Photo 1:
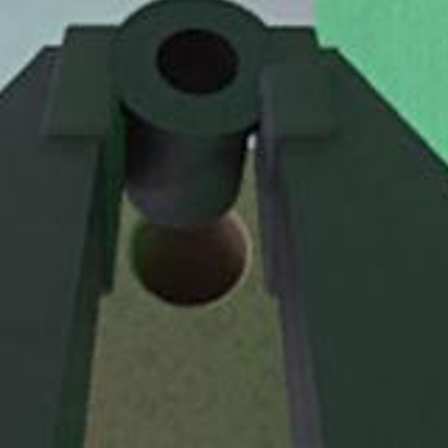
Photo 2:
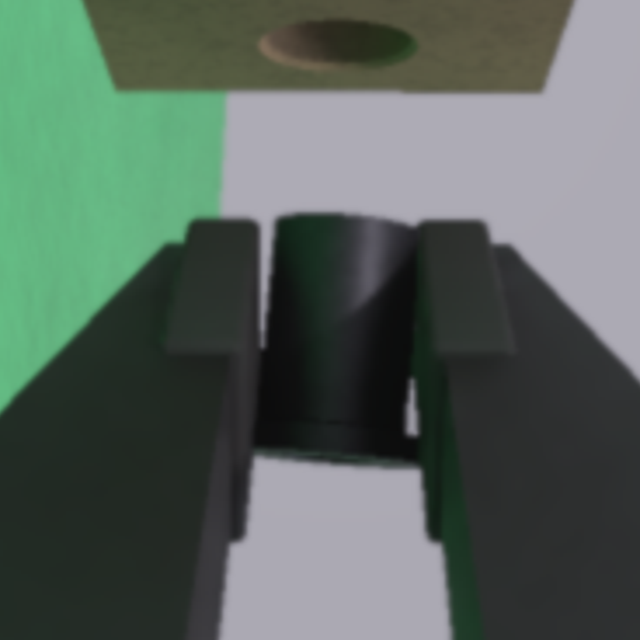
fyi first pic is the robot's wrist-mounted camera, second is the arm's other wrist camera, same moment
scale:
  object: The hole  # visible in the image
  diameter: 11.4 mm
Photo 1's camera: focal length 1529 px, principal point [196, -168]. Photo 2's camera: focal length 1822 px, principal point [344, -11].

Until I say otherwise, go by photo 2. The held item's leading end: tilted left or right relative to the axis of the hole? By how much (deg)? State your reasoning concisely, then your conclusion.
Leading end at [347, 226]
10 mm back along its center line: [336, 361]
If it were straight, that would be at [346, 360]
The difference has a component of 10.5 px left
At about 13.63 px/mm, that's 10.5 / 13.63 = 0.8 mm
Its back end leans asin(0.8 / 10) = 5° that way, so its leading end points right
Answer: Right, 5 degrees

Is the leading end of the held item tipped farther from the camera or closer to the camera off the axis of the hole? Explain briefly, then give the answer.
Leading end at [347, 226]
10 mm back along its center line: [336, 361]
If it were straight, that would be at [346, 360]
The difference has a component of 1.3 px farther from the camera
At about 2.27 px/mm, that's 1.3 / 2.27 = 0.6 mm
Its back end leans asin(0.6 / 10) = 3° that way, so its leading end points closer to the camera
Answer: Closer
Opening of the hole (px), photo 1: [189, 250]
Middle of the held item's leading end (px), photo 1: [181, 176]
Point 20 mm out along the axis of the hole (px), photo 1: [190, 142]
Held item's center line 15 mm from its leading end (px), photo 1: [195, 76]
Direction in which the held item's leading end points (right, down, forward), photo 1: [-0.08, 0.72, 0.69]
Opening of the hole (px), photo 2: [338, 46]
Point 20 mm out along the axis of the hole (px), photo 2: [337, 301]
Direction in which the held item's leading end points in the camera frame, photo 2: [0.08, -0.95, 0.30]
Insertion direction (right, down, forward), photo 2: [0.00, -0.93, 0.36]
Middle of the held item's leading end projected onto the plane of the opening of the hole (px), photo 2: [348, 46]
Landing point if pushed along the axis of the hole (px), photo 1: [182, 251]
